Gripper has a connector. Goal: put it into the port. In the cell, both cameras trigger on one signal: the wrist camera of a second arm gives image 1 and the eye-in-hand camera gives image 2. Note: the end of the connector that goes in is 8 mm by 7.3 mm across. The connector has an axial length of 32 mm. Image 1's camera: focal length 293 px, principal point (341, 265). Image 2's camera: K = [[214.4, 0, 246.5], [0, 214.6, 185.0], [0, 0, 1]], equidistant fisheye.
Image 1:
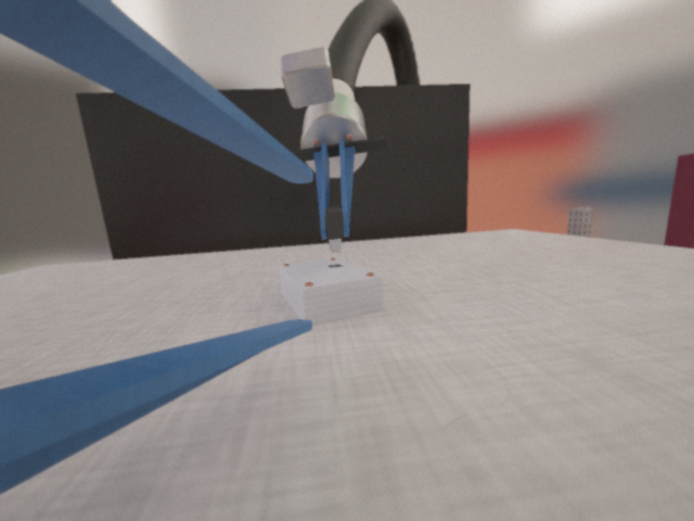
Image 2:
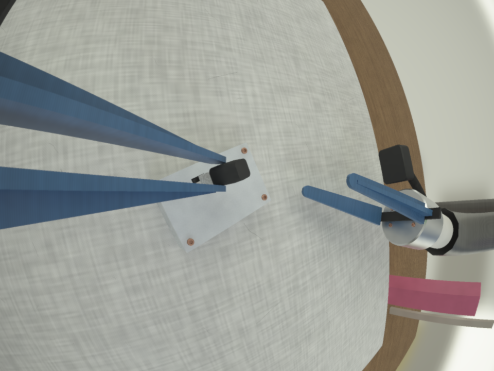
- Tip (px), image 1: (334, 250)
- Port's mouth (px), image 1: (335, 265)
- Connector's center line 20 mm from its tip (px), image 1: (334, 226)
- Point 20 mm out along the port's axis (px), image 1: (333, 239)
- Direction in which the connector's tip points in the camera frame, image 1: [0.01, 0.86, 0.51]
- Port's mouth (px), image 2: (200, 182)
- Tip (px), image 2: (204, 179)
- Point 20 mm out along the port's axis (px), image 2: (211, 179)
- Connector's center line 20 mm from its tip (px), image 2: (226, 173)
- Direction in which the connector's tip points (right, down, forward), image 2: [-0.76, 0.15, 0.63]
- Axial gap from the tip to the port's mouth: 12 mm
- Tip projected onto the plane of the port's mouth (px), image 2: (198, 181)
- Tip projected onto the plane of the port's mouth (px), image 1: (336, 265)
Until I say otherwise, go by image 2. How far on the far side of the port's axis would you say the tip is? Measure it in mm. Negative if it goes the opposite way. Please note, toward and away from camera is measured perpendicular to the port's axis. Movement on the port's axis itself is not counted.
-1
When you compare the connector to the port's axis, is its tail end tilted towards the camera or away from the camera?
Away
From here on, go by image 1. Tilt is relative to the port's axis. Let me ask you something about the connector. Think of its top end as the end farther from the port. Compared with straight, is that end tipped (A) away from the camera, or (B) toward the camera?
B
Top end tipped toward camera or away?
toward
